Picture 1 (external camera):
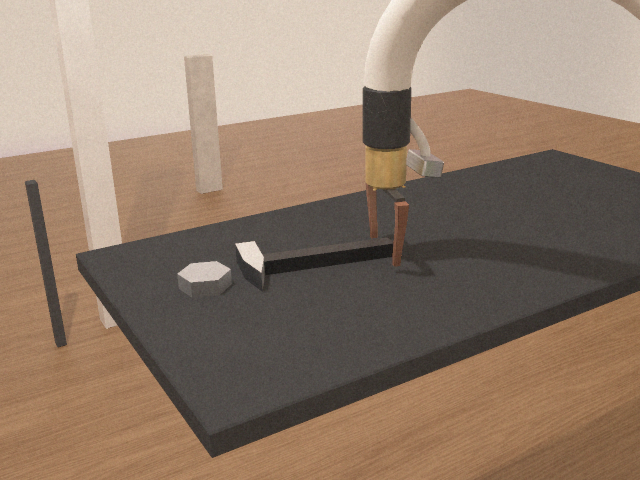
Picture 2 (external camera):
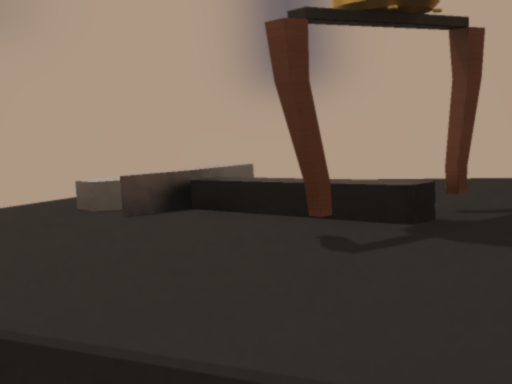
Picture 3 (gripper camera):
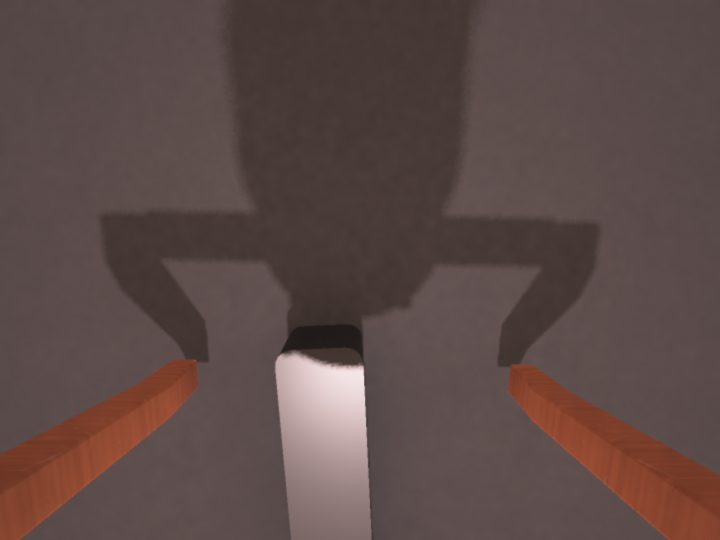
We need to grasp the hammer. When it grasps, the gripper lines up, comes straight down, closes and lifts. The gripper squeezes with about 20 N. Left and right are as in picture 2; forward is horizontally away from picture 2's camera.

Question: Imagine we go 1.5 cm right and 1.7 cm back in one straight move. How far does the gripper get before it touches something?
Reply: All the way
